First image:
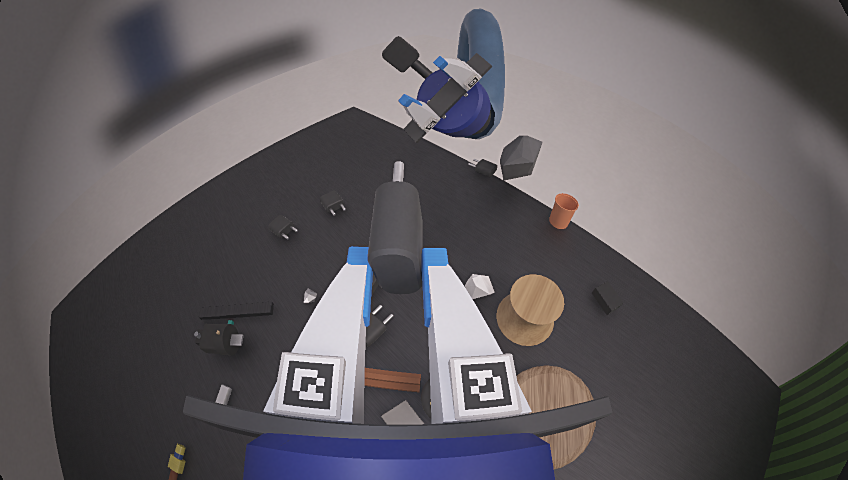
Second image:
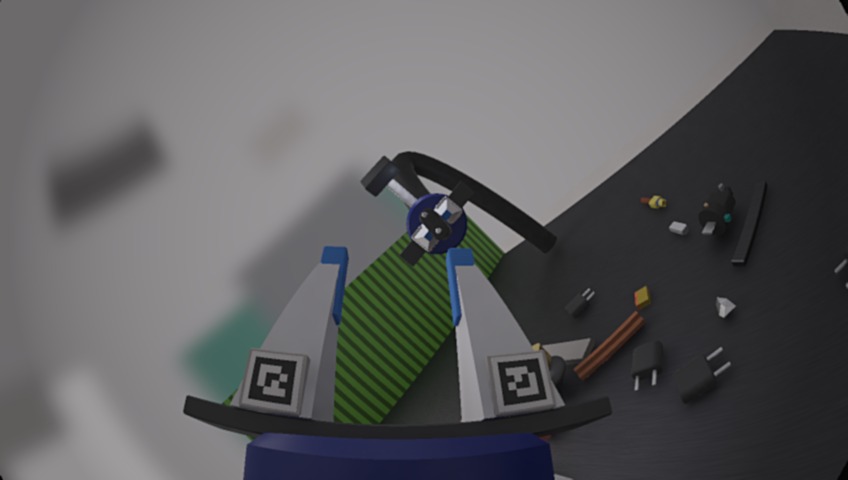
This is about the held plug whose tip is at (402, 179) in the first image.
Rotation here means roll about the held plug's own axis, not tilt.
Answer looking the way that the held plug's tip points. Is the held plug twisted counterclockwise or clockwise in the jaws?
counterclockwise
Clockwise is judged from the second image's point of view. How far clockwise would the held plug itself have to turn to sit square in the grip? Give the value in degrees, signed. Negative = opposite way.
-9.4
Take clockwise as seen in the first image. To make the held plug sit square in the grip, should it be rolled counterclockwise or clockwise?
clockwise
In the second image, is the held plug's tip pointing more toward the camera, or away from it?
toward
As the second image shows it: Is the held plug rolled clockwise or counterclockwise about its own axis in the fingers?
clockwise
